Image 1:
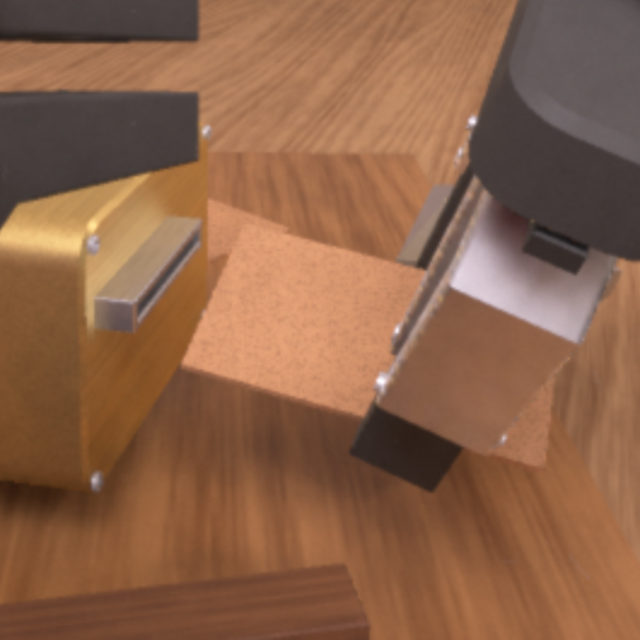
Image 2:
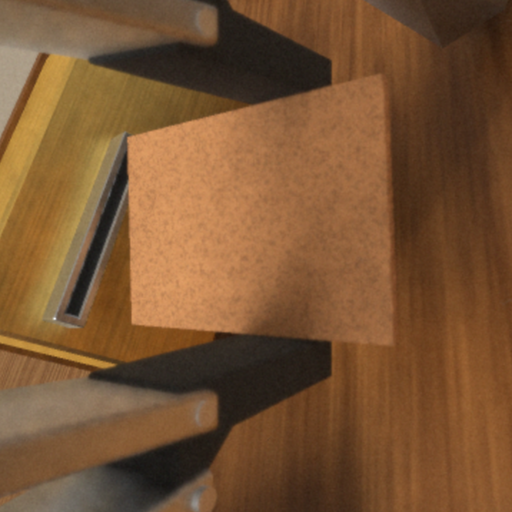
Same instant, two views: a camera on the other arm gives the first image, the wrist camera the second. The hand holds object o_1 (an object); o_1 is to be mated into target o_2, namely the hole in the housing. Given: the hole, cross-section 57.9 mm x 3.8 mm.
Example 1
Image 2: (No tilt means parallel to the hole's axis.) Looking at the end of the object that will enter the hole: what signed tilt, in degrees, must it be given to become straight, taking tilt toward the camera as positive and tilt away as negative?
-6.9°
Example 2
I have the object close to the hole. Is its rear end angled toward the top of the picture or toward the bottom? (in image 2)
Bottom
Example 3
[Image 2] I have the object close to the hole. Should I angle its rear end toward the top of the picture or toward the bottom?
Top
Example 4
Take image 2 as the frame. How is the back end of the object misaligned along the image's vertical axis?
Tilted down
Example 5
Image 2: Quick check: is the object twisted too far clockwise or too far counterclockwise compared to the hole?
counterclockwise
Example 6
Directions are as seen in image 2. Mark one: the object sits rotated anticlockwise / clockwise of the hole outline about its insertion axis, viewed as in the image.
anticlockwise
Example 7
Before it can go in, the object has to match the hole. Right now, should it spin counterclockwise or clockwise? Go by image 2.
clockwise
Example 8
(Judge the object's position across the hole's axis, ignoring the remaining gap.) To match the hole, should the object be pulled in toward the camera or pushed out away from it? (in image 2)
Pulled in
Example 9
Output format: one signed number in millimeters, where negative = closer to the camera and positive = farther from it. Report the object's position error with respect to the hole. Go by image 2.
2
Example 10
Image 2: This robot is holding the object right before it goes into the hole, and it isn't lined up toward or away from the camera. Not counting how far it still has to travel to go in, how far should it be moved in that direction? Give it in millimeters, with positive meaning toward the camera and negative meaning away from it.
+2 mm
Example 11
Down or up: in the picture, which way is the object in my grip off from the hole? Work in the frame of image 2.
down
